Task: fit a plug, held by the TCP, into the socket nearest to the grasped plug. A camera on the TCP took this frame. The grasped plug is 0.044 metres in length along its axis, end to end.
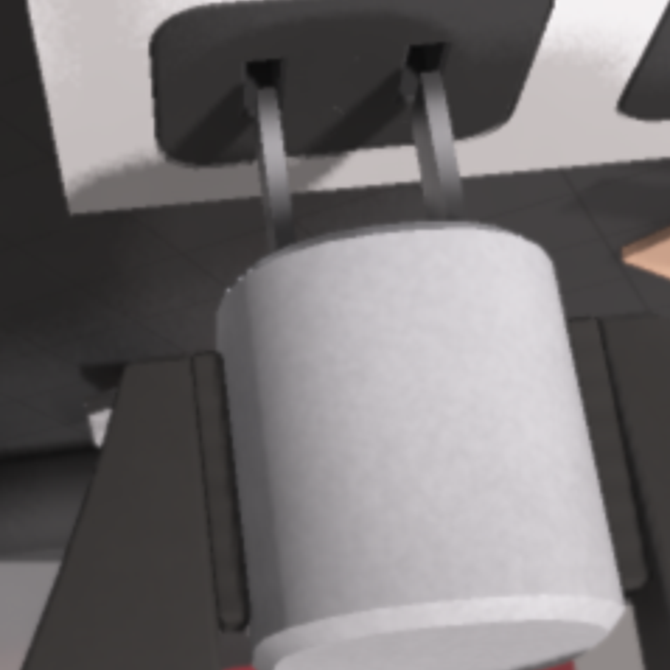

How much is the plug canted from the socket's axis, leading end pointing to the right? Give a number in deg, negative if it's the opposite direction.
-0.1
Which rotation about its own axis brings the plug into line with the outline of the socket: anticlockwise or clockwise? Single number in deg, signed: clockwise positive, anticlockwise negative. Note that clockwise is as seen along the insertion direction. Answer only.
0.0
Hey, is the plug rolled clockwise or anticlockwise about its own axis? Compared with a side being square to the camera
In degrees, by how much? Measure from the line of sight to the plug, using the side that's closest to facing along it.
9.6 degrees clockwise
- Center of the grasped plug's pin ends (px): [343, 98]
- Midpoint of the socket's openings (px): [341, 81]
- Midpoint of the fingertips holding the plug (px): [388, 345]
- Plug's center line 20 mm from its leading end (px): [379, 329]
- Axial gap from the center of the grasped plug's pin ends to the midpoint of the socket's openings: 2 mm
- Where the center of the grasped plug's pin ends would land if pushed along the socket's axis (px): [340, 80]
